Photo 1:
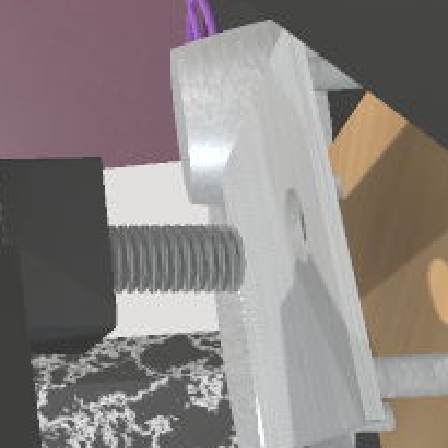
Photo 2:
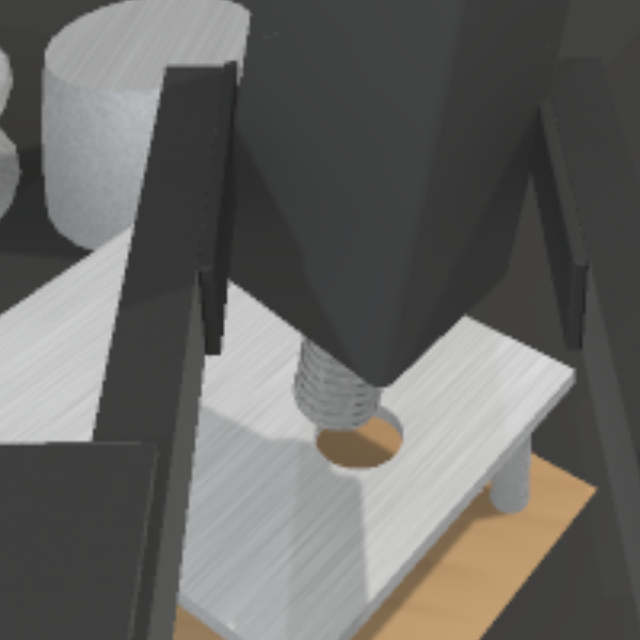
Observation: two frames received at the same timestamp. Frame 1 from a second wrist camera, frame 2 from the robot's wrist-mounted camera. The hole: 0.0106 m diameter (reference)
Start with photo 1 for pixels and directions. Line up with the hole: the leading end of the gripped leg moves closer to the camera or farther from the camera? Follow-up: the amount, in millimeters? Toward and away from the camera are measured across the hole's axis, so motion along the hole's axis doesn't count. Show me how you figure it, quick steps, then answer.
Photo 1: tip at x=233, y=258, hole at x=295, y=224
Photo 2: tip at x=335, y=397, hole at x=358, y=434
Let g be the gap along the axis, d the offset away from photo 1's camera, and s the offset downward in photo 1
s ≈ 4.3 mm
In photo 1 it looks 8.9 mm out along the axis: 0.97 g + 0.23 d = 8.9
In photo 2 it looks -2.5 mm across the axis (right is positive): -0.6 d - 0.8 s = -2.5
Solving: g = 9.5 mm, d = -1.6 mm
Answer: 1.6 mm farther
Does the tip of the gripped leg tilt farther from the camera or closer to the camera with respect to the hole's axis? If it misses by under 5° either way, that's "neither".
Farther
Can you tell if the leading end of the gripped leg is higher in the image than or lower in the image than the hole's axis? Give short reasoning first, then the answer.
Tip at x=233, y=258, hole at x=295, y=224
Gap along the axis ≈ 9.5 mm
Pushed straight in, it lands at x=301, y=253
Its miss has a component of 30.1 px down in the image
Scale that way ≈ 7.06 px/mm
Offset = 30.1 / 7.06 = 4.3 mm
Answer: Lower
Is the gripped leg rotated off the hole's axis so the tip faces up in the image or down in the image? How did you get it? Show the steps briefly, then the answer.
Tip at x=233, y=258
20 mm back along its center line: x=95, y=258
If it were straight, that would be at x=92, y=267
The difference has a component of 8.5 px up in the image
At about 7.04 px/mm, that's 8.5 / 7.04 = 1.2 mm
Its rear end leans asin(1.2 / 20) = 3° that way, so its tip points down in the image
Answer: Down
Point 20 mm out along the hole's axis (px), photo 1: x=154, y=233
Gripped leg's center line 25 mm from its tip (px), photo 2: x=367, y=235
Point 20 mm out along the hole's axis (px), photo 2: x=355, y=300
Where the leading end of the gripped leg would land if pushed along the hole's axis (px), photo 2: x=338, y=459
